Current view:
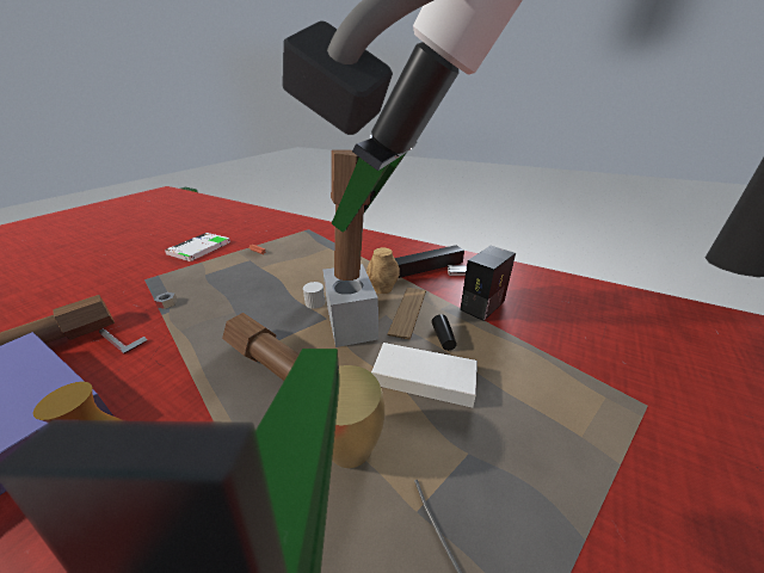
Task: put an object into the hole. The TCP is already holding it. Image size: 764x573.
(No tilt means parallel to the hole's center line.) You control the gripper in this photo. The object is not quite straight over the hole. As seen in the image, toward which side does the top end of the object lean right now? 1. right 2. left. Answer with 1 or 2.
1
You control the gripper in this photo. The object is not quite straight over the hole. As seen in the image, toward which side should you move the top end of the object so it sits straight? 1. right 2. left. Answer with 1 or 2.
2
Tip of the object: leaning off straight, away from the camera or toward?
Toward
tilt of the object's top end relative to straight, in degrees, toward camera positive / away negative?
-2°
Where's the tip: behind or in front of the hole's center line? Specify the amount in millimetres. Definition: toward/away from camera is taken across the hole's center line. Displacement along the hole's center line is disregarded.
Unclear from this view: probably between 1.0 mm in front and 9.0 mm behind. I'd look again from closer, or from another side.
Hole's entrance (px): [347, 285]
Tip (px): [347, 274]
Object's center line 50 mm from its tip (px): [349, 224]
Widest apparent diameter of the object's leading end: 26 px
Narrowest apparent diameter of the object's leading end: 12 px
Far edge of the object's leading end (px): [346, 268]
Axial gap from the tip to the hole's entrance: 12.8 mm
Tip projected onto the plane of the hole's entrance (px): [347, 285]
